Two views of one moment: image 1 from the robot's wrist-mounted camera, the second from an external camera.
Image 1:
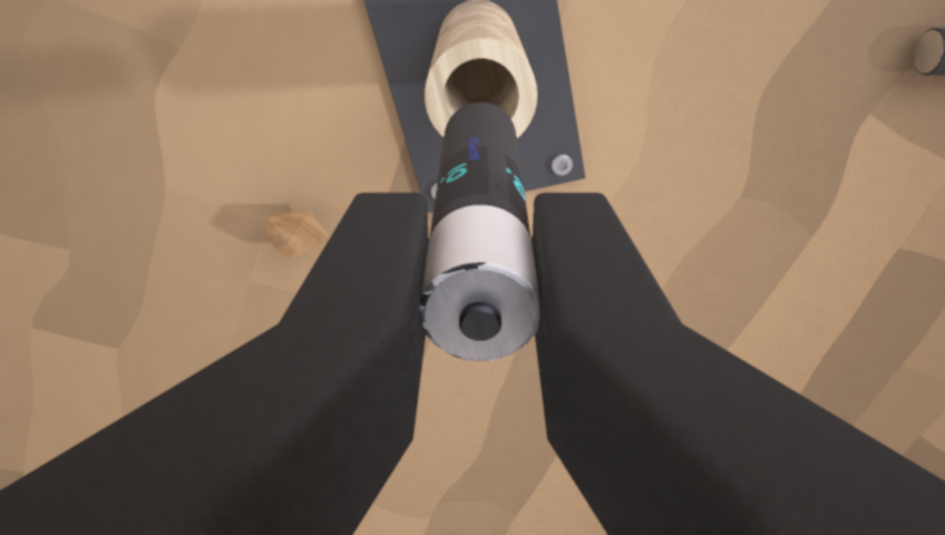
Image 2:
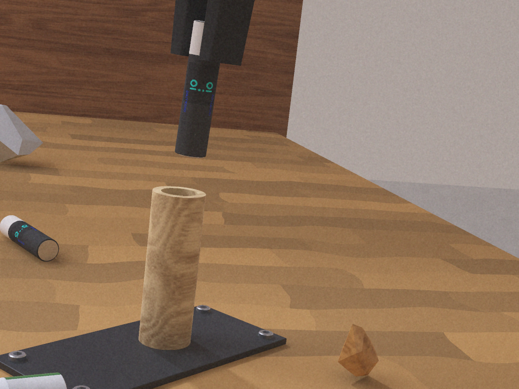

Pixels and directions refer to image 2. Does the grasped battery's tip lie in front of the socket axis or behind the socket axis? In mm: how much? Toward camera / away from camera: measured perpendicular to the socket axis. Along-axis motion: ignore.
behind, 1.2 mm
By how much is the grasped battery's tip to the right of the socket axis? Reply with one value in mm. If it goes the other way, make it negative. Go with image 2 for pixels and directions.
+2.4
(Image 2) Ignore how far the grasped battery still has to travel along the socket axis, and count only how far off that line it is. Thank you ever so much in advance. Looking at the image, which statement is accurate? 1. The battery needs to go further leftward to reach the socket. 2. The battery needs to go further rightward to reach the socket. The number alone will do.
1
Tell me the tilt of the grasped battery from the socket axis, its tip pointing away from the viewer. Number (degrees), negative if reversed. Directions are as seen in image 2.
-1
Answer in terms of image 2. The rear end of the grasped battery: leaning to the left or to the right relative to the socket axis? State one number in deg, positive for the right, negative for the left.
+3
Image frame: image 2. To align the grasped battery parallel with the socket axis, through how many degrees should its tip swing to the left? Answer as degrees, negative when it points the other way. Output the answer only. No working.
-3
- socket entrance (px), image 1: (481, 97)
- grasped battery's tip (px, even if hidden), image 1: (480, 137)
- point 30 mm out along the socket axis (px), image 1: (484, 160)
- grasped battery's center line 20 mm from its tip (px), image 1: (480, 196)
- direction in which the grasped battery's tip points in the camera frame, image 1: [0.00, -0.52, 0.85]
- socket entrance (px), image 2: (179, 191)
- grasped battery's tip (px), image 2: (190, 154)
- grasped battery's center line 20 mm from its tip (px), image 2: (199, 95)
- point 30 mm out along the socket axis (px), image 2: (188, 102)
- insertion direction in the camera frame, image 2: [-0.11, 0.98, 0.18]
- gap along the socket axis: 12.7 mm
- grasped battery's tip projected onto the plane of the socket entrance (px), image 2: (186, 191)
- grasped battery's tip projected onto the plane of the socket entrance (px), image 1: (479, 113)
